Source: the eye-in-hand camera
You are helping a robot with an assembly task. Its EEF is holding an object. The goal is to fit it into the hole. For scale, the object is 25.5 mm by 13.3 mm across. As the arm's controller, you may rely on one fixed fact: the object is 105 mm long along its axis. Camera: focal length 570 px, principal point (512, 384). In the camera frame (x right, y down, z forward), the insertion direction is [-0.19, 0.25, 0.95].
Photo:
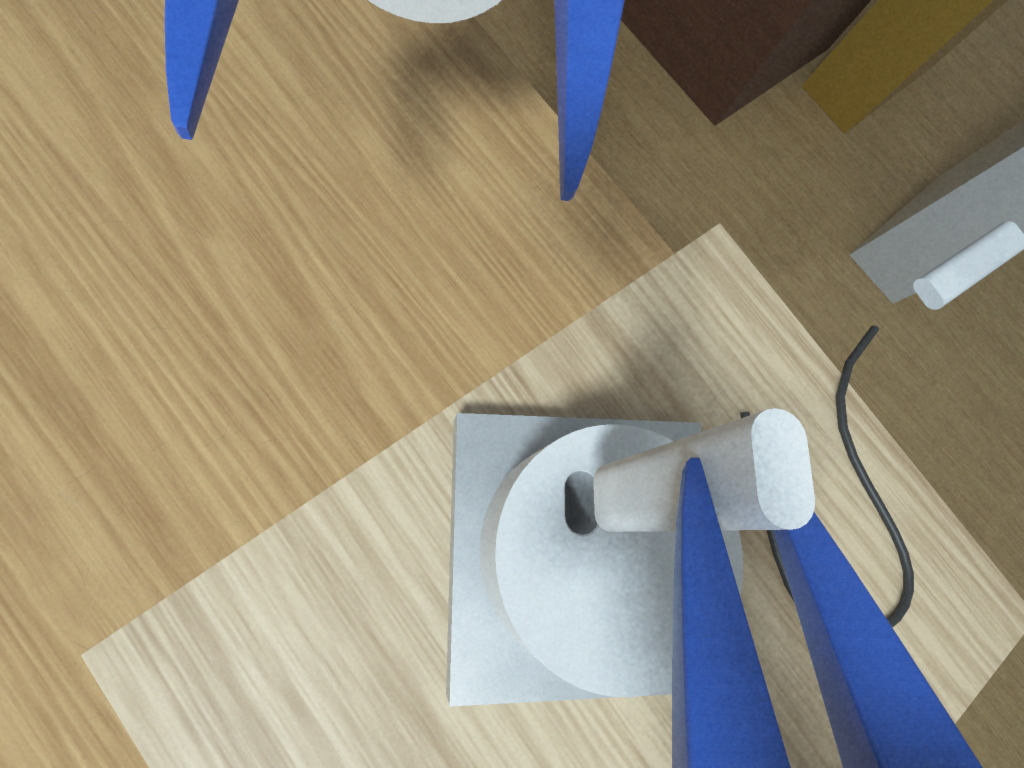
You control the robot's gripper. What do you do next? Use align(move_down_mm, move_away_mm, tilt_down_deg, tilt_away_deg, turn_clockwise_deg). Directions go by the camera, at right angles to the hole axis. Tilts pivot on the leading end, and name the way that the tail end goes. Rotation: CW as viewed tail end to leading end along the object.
align(-0.1, 0.0, 0, 0, 0)
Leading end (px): (610, 497)
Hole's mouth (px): (582, 502)
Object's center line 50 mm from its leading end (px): (668, 487)
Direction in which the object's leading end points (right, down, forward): [-0.19, 0.25, 0.95]
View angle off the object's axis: 21°
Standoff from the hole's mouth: 36 mm
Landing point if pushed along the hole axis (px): (582, 502)
